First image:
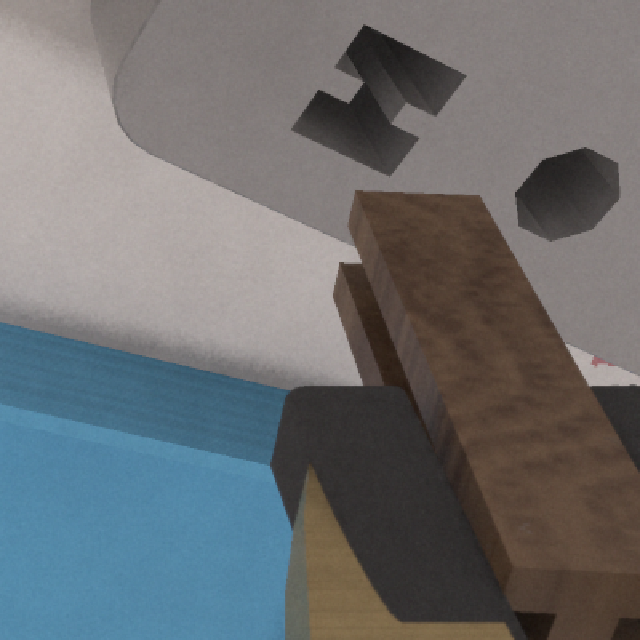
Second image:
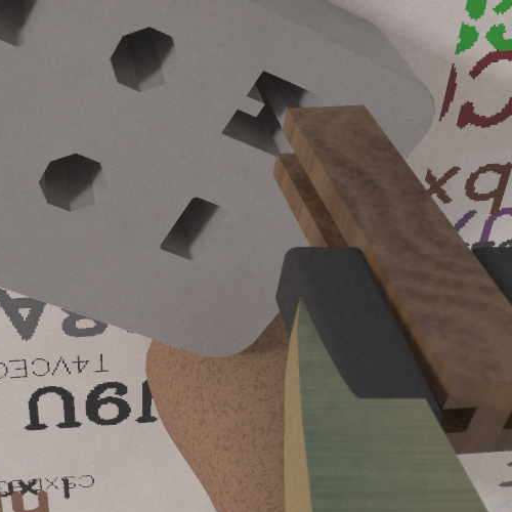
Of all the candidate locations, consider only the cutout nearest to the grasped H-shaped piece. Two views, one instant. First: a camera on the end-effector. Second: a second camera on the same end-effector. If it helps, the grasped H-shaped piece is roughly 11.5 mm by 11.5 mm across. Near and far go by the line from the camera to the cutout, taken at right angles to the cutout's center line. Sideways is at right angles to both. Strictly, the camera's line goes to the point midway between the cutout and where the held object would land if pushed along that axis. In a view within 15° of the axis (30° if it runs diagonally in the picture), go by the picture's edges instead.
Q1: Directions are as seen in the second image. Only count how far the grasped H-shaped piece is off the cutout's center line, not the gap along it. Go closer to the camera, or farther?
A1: Farther.

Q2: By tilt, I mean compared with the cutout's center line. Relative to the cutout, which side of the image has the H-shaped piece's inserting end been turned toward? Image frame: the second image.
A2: Left

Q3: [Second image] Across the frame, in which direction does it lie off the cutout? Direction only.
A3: right

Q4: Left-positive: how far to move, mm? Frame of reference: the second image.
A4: 4.2 mm

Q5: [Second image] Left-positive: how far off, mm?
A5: -4.2 mm

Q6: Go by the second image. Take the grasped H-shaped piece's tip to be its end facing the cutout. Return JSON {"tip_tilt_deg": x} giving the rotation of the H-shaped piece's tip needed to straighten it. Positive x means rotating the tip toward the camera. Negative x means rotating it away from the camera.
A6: {"tip_tilt_deg": -3}

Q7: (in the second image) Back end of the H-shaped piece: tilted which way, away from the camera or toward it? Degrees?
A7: Away from the camera, 3°

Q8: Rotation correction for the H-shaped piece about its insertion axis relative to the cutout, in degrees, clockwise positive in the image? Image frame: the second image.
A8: +25

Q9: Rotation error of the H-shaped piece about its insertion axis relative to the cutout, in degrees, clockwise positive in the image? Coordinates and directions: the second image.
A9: -25

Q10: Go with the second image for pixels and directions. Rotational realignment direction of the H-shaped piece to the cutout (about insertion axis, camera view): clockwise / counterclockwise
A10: clockwise
